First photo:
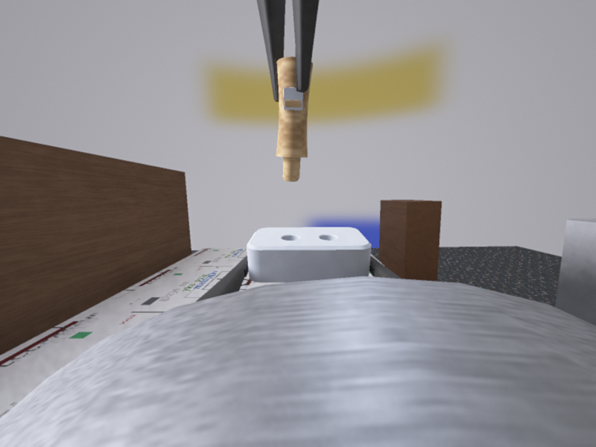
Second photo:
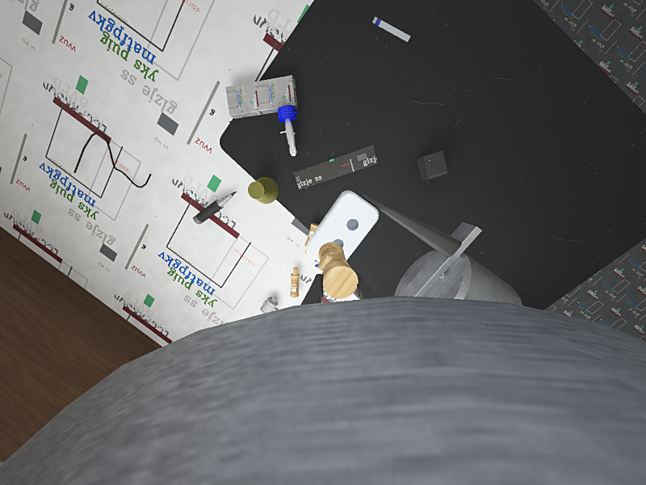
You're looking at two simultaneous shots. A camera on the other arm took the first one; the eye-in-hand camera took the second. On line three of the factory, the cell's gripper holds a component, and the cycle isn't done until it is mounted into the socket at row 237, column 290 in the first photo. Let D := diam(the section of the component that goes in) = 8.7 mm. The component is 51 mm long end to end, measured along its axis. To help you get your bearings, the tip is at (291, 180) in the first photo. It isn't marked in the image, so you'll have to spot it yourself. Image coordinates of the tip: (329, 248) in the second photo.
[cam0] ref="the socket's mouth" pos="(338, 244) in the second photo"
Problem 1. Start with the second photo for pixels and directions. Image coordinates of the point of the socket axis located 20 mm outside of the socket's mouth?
(339, 252)

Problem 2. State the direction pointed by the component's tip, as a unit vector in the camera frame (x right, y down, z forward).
[-0.07, -0.27, 0.96]

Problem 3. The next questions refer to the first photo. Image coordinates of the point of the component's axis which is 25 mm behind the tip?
(292, 128)

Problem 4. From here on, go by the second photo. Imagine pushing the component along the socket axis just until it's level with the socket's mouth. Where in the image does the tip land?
(329, 237)

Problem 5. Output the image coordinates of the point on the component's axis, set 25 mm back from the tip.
(333, 262)

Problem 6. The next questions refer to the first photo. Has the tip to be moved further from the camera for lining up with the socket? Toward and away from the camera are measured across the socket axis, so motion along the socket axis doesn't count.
no

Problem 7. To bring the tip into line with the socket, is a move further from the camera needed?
no

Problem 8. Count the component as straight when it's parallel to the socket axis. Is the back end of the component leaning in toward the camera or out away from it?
toward

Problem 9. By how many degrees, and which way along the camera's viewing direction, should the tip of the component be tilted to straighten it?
5° toward the camera

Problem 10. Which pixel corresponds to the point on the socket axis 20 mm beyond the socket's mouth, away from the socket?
(289, 198)

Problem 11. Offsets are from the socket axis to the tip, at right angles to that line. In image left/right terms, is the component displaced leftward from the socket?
No

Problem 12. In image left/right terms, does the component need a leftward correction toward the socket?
Yes

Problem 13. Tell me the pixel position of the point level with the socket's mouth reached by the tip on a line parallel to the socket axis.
(292, 232)

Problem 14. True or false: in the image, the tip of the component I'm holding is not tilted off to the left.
False

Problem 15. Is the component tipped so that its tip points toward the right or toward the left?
Its tip points toward the left.

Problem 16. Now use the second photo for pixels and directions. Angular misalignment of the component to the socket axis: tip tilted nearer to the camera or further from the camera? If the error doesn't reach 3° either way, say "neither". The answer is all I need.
neither
